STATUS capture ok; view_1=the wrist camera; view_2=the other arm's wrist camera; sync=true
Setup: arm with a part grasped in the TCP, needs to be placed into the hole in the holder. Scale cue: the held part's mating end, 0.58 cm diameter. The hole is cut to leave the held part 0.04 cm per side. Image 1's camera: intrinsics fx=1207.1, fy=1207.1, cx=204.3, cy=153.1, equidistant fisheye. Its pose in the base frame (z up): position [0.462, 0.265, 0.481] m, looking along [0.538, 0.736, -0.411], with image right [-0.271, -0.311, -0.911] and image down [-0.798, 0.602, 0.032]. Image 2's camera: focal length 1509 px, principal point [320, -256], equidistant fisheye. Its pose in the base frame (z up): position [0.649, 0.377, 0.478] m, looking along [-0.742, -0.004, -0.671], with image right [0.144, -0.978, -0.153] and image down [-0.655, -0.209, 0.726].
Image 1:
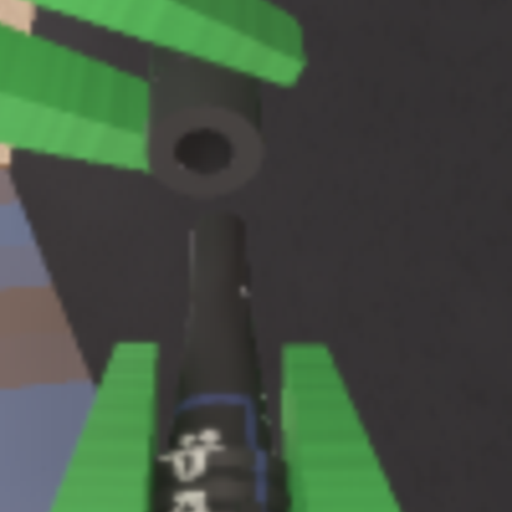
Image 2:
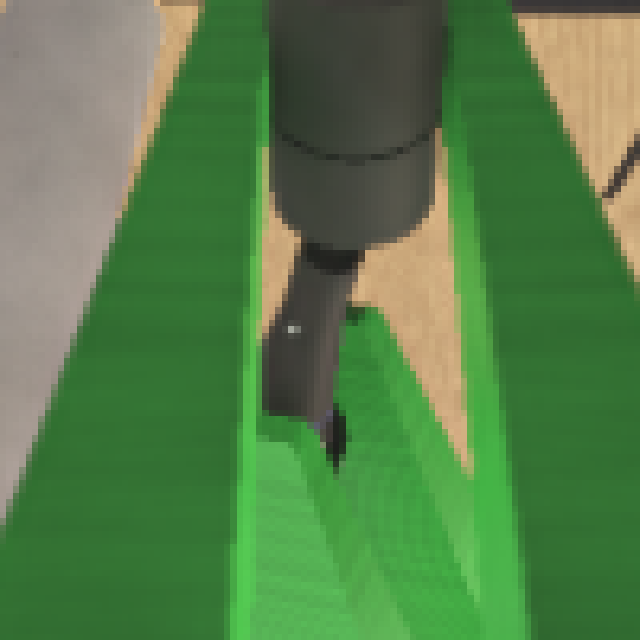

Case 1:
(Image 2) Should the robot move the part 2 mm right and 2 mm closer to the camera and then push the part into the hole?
Not yet. Tilt the part's tail end 11 degrees right and 4 degrees closer to the camera, pivoting on its tip. Then make that move, and push it straight in.
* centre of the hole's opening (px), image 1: [204, 152]
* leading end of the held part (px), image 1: [219, 226]
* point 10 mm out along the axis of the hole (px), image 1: [205, 211]
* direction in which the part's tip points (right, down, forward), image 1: [0.00, -0.77, 0.63]
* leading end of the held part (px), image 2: [331, 249]
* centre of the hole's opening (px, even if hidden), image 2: [353, 190]
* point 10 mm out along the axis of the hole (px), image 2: [351, 271]
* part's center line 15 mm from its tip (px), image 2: [301, 346]
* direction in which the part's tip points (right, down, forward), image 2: [0.18, -0.84, -0.52]
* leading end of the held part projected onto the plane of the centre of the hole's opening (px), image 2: [332, 170]
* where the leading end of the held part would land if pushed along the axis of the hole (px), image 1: [218, 169]

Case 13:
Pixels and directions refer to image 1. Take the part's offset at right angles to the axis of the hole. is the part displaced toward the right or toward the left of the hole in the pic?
toward the right

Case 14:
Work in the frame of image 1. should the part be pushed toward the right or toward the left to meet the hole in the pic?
toward the left
